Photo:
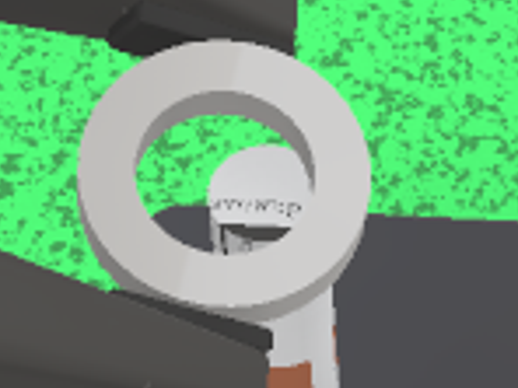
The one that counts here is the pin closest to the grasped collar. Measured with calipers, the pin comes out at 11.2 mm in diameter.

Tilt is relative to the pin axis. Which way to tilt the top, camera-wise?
Away from the camera.

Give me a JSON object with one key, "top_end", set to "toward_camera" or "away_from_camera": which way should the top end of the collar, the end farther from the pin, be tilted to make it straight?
{"top_end": "away_from_camera"}

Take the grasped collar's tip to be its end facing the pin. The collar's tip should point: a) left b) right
b

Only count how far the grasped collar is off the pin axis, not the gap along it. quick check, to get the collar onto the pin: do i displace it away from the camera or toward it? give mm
away from the camera, 2 mm

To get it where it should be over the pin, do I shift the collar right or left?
right

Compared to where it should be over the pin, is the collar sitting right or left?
left
